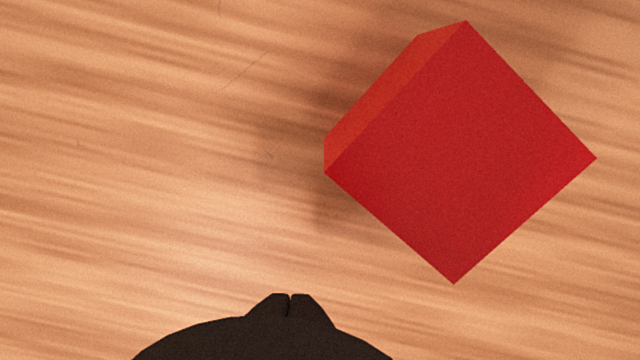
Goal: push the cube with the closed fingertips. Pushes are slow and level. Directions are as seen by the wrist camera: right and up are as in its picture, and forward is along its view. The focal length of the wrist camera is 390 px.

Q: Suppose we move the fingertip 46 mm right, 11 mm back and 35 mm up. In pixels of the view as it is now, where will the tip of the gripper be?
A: (430, 210)

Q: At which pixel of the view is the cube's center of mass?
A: (433, 146)

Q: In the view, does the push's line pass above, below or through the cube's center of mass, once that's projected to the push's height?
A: Below it

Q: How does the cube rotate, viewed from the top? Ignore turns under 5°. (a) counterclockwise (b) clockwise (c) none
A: a

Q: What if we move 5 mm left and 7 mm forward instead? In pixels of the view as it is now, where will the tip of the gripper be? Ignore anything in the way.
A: (278, 302)

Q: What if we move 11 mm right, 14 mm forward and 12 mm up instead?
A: (322, 267)
